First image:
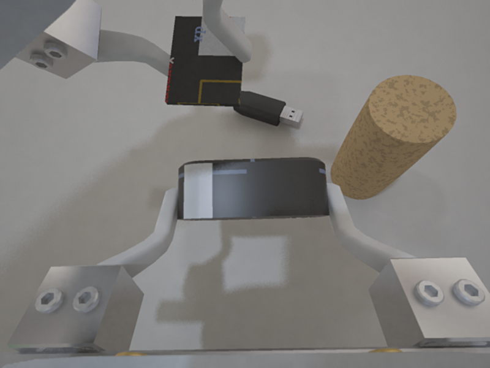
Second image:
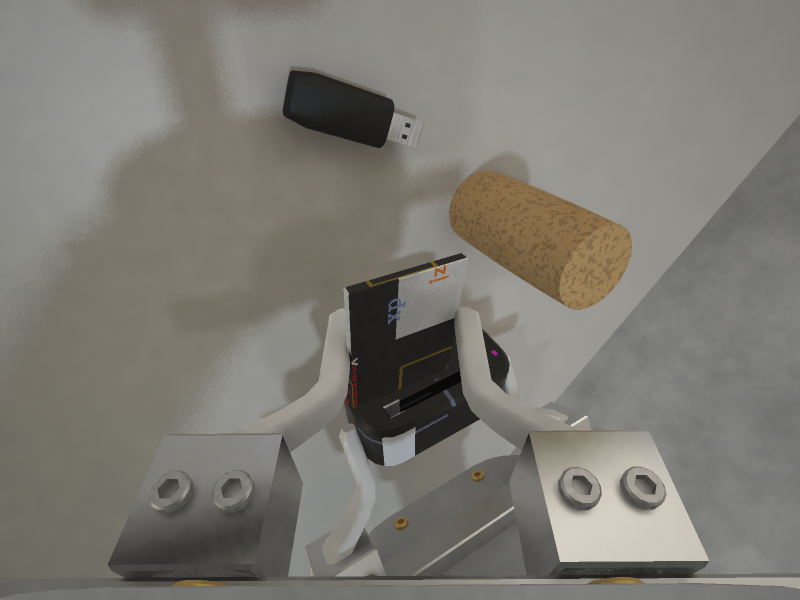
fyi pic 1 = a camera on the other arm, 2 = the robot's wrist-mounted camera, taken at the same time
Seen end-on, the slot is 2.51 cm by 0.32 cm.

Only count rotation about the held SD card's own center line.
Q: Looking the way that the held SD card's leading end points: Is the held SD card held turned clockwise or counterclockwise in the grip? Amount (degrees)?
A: counterclockwise, 29°
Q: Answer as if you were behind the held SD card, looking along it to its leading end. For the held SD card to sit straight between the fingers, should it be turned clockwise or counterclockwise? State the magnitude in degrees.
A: clockwise, 29°
